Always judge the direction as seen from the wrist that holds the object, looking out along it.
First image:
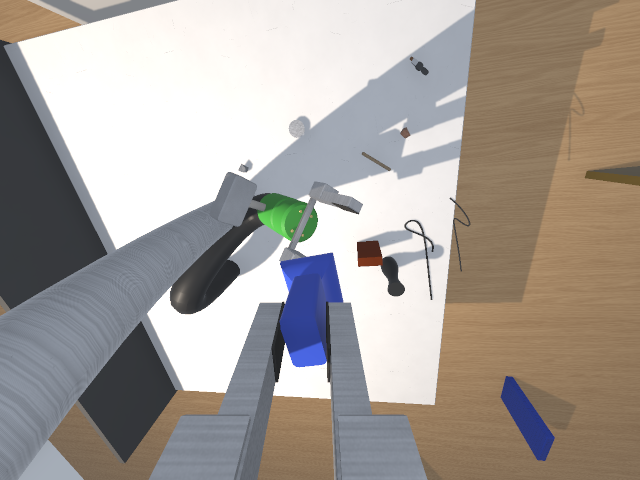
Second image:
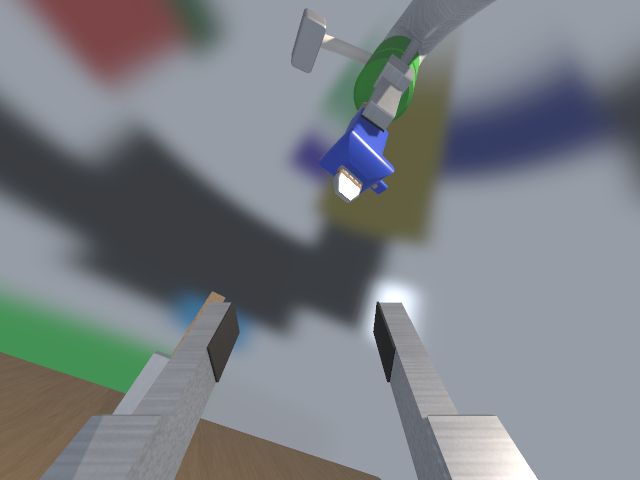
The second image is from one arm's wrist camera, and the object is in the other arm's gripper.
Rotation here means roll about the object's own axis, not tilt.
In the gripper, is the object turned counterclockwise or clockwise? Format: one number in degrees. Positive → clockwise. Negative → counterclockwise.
-12.1
